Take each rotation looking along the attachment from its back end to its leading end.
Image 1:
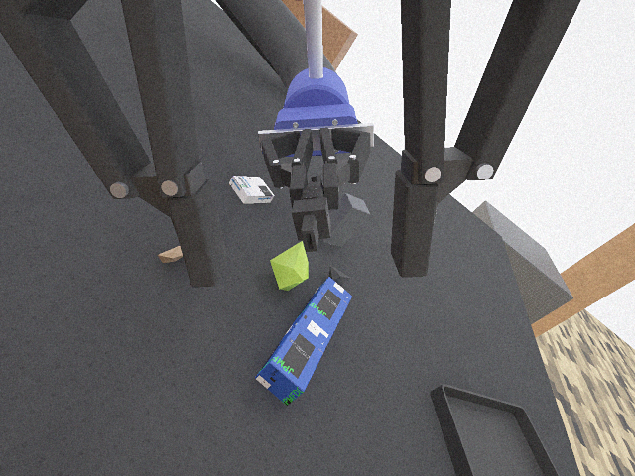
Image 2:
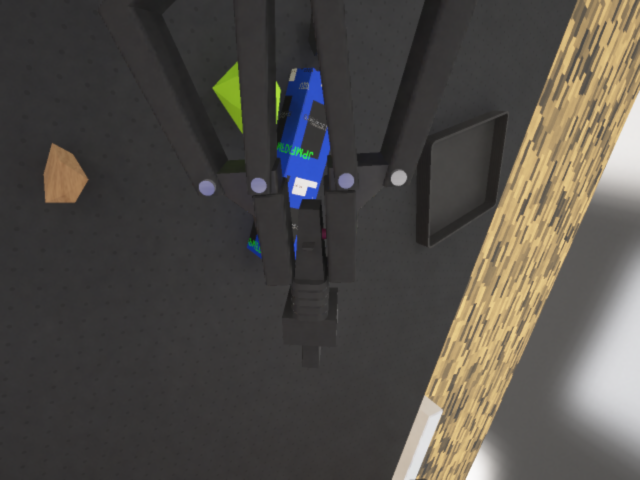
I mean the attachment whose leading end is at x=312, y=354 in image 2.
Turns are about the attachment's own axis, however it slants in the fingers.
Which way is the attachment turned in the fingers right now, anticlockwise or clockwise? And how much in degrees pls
4.5° clockwise
